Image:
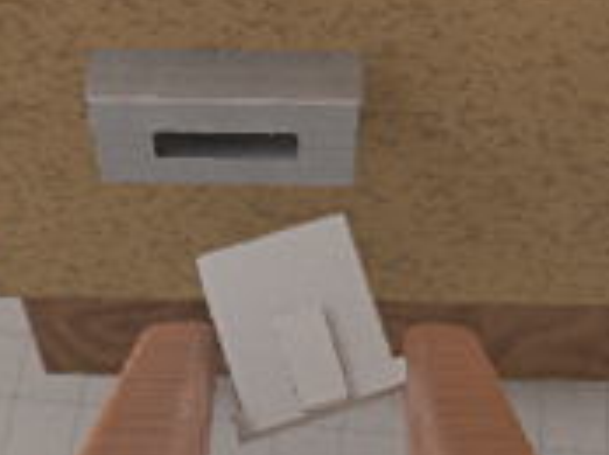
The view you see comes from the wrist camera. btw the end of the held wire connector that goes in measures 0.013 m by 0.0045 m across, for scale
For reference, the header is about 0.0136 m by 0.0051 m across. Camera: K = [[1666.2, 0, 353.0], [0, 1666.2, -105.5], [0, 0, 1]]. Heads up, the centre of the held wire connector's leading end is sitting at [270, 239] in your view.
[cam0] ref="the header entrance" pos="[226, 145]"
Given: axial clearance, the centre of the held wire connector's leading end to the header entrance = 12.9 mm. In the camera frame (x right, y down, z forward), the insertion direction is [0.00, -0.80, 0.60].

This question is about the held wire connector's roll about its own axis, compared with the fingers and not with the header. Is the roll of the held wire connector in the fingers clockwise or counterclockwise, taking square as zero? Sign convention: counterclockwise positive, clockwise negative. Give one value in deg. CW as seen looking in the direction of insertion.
-2
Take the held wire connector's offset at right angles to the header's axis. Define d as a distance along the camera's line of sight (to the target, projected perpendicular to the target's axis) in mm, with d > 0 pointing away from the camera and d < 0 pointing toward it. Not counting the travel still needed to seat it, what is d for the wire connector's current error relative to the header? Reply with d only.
-8
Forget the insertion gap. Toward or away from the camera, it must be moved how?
Away from the camera
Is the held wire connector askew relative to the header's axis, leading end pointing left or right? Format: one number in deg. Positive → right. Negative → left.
-19
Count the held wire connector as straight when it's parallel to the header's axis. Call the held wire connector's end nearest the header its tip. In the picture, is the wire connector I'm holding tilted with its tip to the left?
Yes
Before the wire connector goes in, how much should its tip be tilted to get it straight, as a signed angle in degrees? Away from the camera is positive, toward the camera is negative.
+11°
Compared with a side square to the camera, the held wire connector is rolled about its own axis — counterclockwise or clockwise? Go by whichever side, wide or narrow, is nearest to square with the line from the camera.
clockwise
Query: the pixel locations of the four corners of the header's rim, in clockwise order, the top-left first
[151, 131], [298, 133], [298, 159], [155, 157]
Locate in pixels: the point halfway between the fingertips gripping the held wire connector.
[310, 356]
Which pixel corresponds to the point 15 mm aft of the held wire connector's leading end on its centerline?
[324, 413]
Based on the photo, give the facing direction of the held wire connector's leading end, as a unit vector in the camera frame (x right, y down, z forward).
[-0.32, -0.86, 0.40]
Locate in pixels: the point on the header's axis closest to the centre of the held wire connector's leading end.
[219, 275]
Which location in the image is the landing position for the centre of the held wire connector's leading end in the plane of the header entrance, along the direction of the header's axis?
[275, 107]
